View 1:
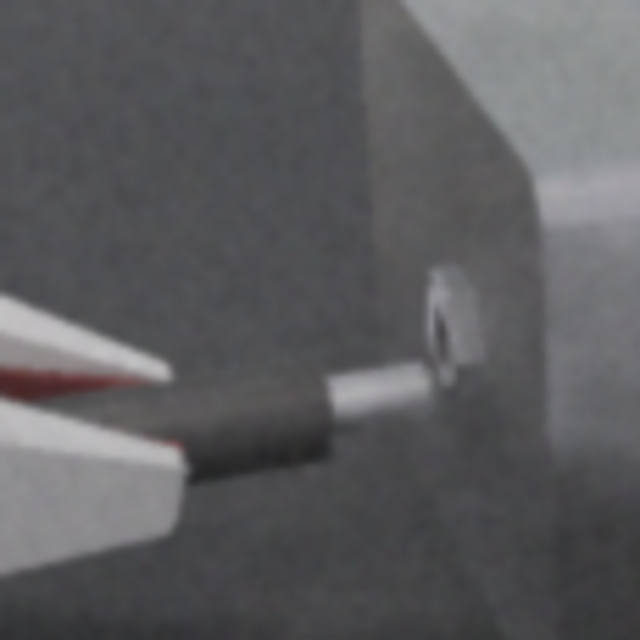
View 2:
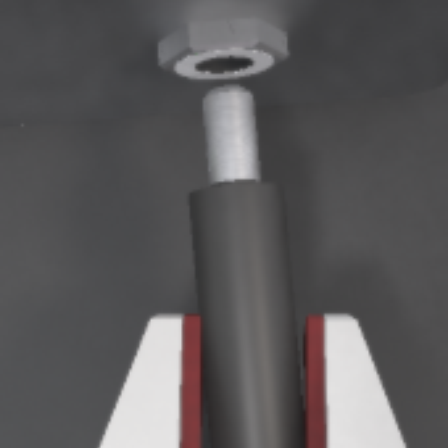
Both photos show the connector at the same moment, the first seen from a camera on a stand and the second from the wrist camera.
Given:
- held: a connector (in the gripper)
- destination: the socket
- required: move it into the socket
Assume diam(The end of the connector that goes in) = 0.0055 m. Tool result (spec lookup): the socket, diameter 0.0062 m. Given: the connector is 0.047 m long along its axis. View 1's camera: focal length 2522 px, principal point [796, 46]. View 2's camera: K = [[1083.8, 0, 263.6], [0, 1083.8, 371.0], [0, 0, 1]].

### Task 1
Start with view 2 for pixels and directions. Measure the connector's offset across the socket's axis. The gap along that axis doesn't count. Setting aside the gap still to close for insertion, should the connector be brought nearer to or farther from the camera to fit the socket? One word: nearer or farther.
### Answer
nearer
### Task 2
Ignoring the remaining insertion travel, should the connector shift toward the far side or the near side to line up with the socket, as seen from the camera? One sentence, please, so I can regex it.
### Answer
It should shift toward the near side.
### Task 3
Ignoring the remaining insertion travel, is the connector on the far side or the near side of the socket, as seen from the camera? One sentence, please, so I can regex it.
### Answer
It is on the far side.
